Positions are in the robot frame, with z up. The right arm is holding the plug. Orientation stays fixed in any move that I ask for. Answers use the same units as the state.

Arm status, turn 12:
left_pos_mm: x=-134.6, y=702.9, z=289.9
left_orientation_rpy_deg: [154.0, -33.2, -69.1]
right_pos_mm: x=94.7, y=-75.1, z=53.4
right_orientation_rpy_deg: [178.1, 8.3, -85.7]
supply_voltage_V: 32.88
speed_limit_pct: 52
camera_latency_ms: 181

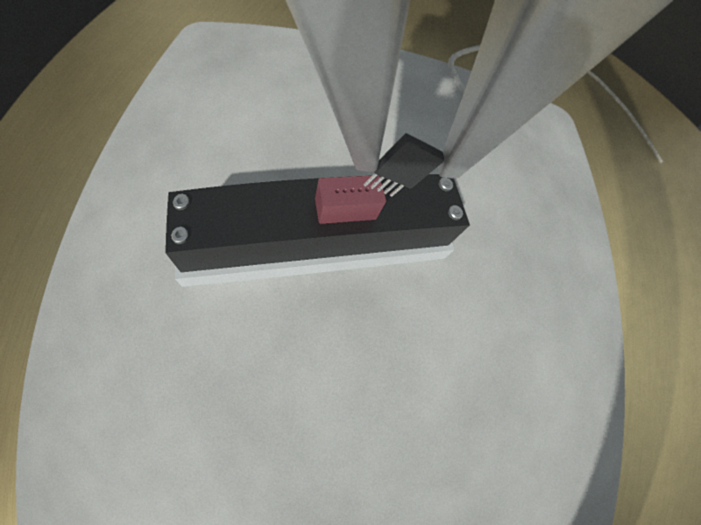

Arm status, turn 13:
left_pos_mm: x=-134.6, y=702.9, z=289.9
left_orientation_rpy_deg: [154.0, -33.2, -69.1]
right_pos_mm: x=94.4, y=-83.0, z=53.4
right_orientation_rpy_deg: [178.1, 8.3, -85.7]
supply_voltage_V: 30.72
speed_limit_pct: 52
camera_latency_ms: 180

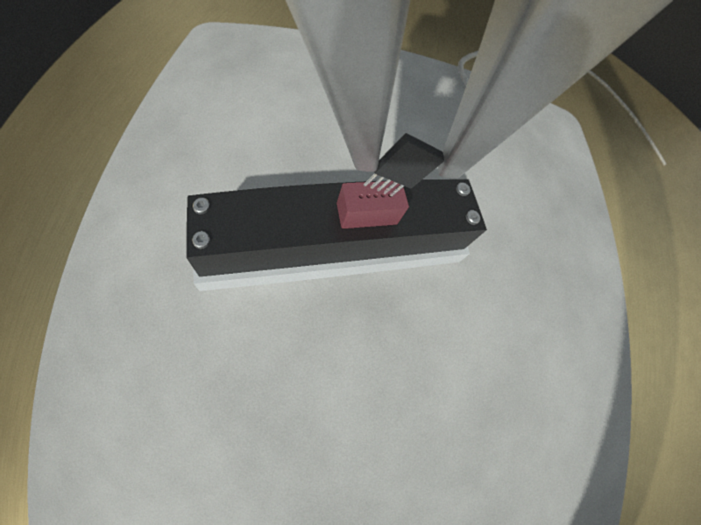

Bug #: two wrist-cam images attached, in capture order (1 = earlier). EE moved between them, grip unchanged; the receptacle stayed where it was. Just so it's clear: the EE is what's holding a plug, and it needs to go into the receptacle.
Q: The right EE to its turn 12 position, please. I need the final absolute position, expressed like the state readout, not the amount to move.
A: x=94.7, y=-75.1, z=53.4
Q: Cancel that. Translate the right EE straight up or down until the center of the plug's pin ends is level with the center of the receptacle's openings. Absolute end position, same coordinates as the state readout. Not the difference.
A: x=94.4, y=-83.0, z=50.0
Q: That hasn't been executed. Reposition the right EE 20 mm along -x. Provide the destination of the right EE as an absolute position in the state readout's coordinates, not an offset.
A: x=74.4, y=-83.0, z=53.4
